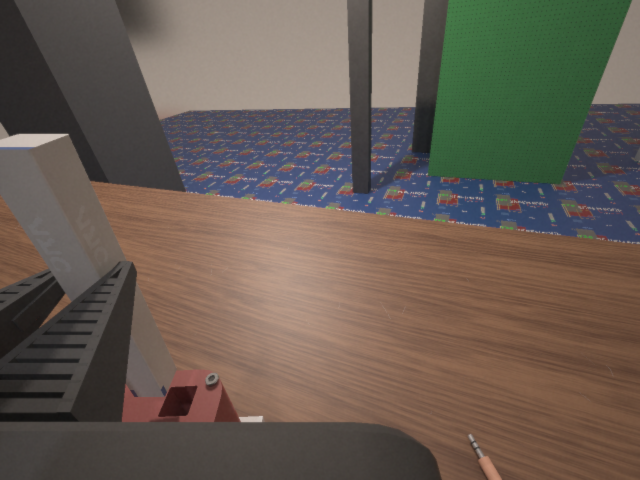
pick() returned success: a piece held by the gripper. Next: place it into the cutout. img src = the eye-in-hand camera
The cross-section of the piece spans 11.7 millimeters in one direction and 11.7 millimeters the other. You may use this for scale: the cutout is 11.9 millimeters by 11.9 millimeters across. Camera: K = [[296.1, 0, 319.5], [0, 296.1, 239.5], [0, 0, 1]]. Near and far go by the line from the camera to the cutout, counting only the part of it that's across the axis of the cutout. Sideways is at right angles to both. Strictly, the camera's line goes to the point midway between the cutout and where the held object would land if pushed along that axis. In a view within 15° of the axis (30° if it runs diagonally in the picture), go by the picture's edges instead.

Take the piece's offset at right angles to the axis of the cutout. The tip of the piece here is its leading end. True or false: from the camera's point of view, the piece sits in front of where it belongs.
False

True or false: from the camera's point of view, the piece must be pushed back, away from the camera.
False

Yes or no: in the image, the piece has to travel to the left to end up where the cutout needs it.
No

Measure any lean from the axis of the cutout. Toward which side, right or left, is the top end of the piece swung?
right

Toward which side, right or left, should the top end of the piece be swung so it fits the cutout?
left
